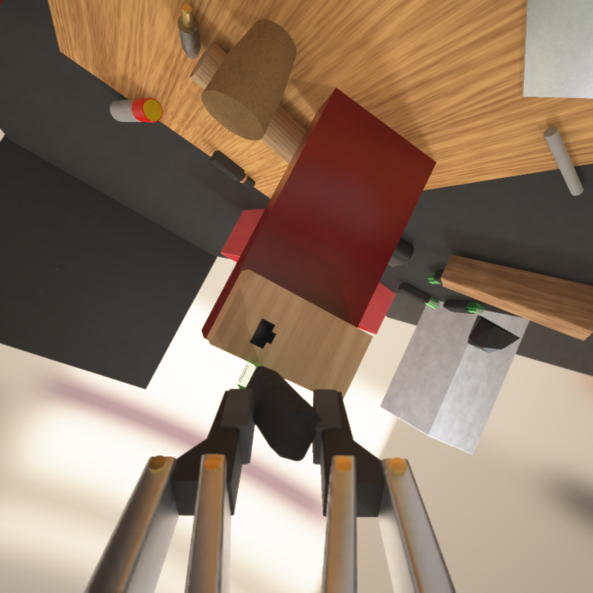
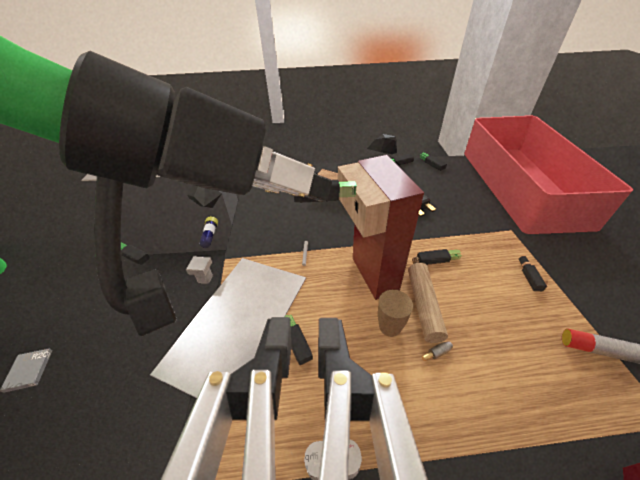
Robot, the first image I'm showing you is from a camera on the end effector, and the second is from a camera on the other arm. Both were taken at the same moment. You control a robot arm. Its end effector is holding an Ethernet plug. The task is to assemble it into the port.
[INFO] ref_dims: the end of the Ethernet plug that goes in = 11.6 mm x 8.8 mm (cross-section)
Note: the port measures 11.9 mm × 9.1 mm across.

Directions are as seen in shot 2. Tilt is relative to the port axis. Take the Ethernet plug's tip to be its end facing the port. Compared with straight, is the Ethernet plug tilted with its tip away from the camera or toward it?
It's tilted with its tip toward the camera.
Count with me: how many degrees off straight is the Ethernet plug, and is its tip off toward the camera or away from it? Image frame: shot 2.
6 degrees, toward the camera.
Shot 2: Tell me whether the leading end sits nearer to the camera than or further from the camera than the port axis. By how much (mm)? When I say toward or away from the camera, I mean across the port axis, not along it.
10 mm nearer
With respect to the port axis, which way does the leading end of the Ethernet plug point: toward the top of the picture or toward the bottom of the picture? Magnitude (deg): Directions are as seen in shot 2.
9 degrees down
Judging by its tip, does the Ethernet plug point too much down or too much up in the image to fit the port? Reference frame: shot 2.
down
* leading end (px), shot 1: (248, 373)
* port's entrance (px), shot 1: (262, 333)
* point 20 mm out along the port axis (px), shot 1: (272, 340)
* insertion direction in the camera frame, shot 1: [-0.30, -0.03, 0.95]
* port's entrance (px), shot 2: (356, 206)
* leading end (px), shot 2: (355, 189)
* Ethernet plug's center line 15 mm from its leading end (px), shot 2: (338, 190)
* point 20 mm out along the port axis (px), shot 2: (336, 211)
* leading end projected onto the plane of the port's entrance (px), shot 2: (356, 188)
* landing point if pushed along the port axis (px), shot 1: (248, 373)
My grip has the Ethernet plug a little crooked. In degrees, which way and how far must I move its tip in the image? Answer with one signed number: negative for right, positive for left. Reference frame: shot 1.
-8°
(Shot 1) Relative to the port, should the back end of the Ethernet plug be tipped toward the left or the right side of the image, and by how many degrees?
Toward the left side, 8 degrees
